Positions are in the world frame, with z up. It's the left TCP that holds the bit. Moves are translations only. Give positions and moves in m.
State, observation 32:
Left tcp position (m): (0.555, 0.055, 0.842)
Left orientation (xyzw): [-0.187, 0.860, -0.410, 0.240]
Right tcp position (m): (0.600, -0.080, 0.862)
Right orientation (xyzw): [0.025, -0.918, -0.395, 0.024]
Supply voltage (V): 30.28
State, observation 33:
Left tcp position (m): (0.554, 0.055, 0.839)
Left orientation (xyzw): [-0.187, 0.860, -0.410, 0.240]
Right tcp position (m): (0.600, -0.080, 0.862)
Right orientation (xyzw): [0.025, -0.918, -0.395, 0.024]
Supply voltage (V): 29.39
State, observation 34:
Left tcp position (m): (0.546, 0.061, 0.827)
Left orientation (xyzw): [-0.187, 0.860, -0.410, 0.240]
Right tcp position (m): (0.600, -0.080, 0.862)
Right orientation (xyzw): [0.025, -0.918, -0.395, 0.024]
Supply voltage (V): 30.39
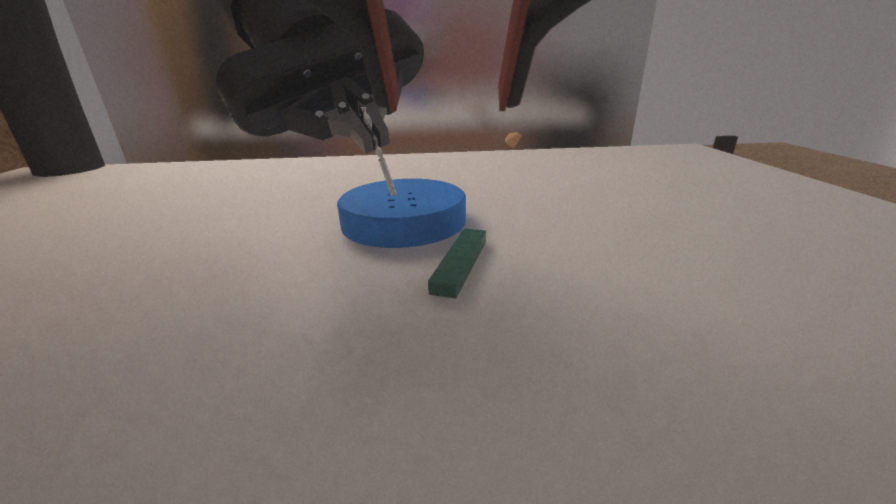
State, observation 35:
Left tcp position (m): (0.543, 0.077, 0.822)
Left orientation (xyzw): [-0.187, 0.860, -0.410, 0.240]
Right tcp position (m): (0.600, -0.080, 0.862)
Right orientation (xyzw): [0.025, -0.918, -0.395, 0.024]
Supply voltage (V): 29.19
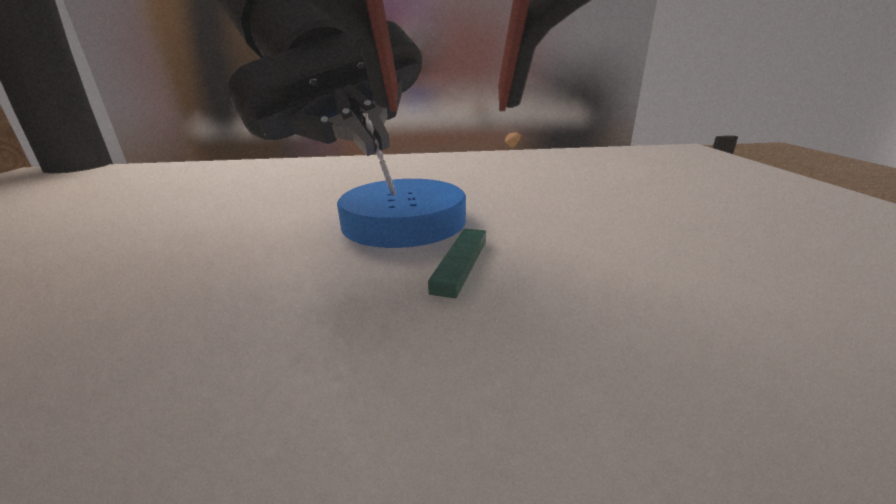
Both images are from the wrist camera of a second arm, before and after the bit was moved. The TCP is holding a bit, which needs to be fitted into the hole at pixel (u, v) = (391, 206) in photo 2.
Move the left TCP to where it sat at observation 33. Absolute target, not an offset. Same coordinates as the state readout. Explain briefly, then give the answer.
Now at (0.543, 0.077, 0.822)
Move by (0.011, -0.022, 0.017)
x: 0.543 + 0.011 = 0.554
y: 0.077 - 0.022 = 0.055
z: 0.822 + 0.017 = 0.839
Final answer: (0.554, 0.055, 0.839)
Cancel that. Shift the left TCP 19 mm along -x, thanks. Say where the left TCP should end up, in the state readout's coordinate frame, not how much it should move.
(0.524, 0.077, 0.822)
